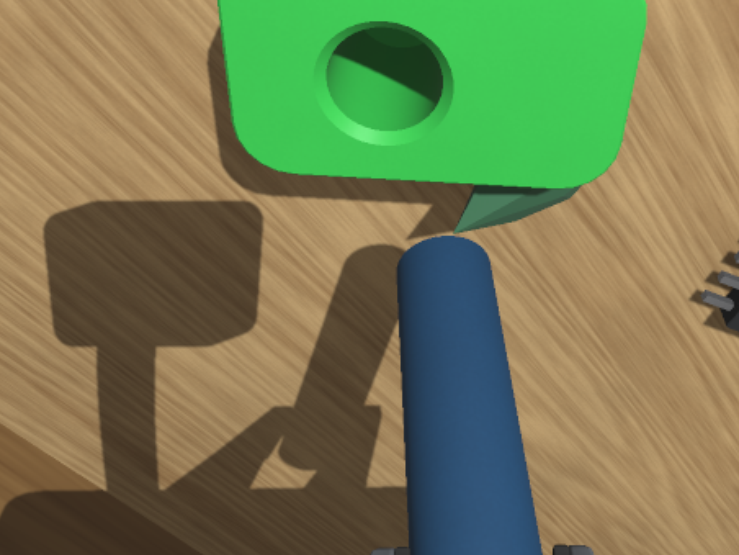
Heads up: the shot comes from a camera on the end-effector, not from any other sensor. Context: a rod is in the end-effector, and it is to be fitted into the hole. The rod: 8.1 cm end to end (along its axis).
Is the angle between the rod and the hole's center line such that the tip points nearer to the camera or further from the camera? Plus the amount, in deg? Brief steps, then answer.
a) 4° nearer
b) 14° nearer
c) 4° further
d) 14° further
Tip at [442, 263]
50 mm back along its center line: [468, 490]
If it were straight, that would be at [432, 478]
The difference has a component of 12.7 px further from the camera
At about 3.9 px/mm, that's 12.7 / 3.9 = 3.3 mm
Its tail end leans asin(3.3 / 50) = 4° that way, so its tip points nearer to the camera
Answer: a

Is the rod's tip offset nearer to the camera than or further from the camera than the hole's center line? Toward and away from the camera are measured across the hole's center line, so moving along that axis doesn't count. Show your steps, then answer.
Tip at [442, 263], hole at [383, 86]
Gap along the axis ≈ 3.0 mm
Pushed straight in, it lands at [443, 253]
Its miss has a component of 159.4 px further from the camera
Scale that way ≈ 4.18 px/mm
Offset = 159.4 / 4.18 = 38.1 mm
Answer: further

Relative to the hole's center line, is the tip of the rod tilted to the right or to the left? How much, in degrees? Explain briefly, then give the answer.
Tip at [442, 263]
50 mm back along its center line: [468, 490]
If it were straight, that would be at [432, 478]
The difference has a component of 38.4 px to the right
At about 6.4 px/mm, that's 38.4 / 6.4 = 6.0 mm
Its tail end leans asin(6.0 / 50) = 7° that way, so its tip points to the left
Answer: 7° left

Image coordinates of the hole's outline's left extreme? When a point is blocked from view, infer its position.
[324, 79]

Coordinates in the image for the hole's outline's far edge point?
[380, 136]

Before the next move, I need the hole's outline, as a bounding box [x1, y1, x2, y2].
[324, 31, 442, 136]

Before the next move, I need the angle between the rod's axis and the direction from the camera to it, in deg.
46

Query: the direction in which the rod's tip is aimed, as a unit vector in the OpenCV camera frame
[-0.12, -0.62, 0.78]
